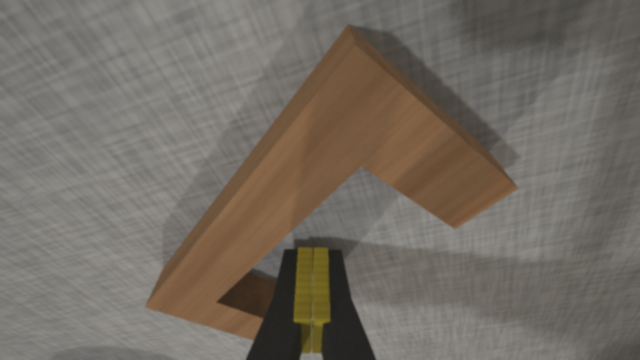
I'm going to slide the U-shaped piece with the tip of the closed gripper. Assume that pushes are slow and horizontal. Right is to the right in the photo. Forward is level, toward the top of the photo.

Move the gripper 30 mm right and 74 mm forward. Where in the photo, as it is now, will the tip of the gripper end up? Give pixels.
(433, 78)

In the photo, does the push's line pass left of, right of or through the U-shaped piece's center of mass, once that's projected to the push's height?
Right of it

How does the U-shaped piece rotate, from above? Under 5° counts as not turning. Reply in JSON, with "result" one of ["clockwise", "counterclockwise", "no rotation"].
{"result": "counterclockwise"}
